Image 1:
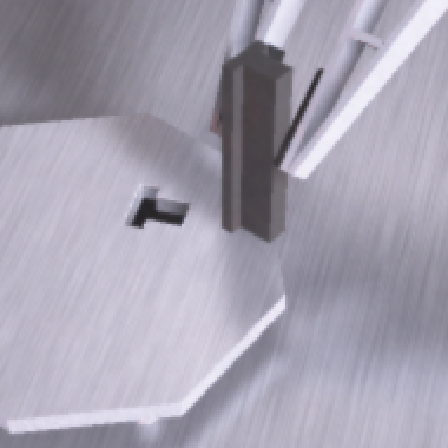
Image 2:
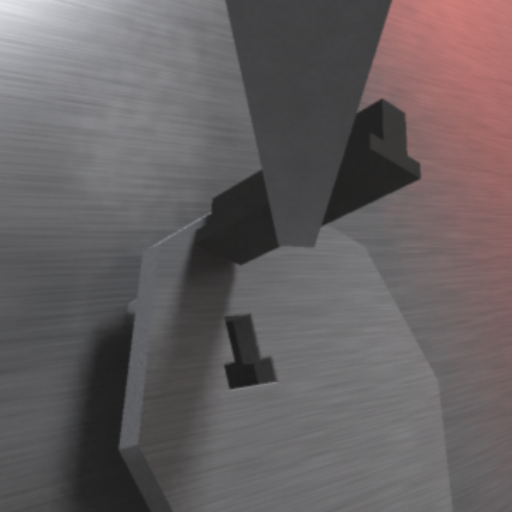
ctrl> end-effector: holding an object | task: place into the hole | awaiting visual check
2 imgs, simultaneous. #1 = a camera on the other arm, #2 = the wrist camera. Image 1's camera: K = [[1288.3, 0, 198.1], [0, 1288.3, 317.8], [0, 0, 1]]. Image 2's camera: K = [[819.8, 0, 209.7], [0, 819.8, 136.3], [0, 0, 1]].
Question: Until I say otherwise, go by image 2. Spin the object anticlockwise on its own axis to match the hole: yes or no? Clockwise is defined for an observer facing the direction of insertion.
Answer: Yes

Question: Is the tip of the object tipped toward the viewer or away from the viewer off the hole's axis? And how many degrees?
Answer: Away, 5 degrees

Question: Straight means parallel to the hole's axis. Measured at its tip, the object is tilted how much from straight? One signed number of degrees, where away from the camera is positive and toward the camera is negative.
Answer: +5°

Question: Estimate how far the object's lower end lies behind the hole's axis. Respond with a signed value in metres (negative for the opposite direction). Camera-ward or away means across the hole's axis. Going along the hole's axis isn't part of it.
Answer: 0.005

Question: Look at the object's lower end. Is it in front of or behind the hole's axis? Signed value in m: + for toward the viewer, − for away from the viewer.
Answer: -0.005
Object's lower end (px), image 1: (257, 225)
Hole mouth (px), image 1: (159, 208)
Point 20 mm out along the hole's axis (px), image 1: (152, 136)
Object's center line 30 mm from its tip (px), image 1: (261, 102)
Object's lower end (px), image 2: (220, 228)
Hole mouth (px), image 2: (246, 349)
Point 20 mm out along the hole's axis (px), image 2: (343, 315)
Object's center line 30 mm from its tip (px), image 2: (350, 158)
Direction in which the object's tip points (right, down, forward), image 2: [-0.61, 0.41, 0.67]
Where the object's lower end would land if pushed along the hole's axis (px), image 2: (217, 230)
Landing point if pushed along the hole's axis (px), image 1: (257, 228)
